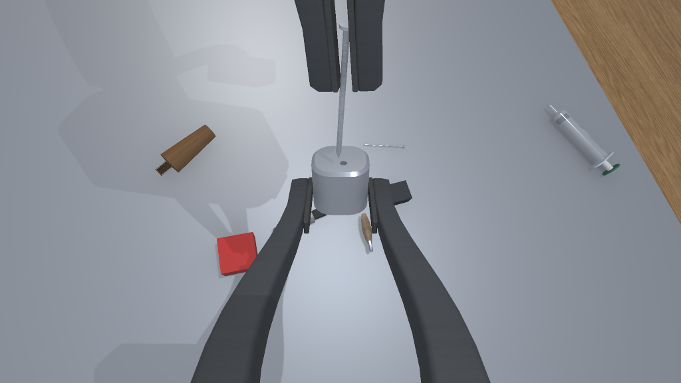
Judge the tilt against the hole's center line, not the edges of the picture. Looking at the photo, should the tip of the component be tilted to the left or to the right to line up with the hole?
To the right.
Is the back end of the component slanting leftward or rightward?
It slants rightward.
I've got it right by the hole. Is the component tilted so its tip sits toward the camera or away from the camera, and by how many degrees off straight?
Tip away from the camera, 7°
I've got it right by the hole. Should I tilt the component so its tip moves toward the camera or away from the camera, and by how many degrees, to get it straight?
Tip toward the camera, 7°
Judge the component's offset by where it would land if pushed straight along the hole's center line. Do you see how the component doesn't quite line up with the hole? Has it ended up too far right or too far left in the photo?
It's ended up too far left.
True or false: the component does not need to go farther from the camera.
False
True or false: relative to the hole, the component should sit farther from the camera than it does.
True
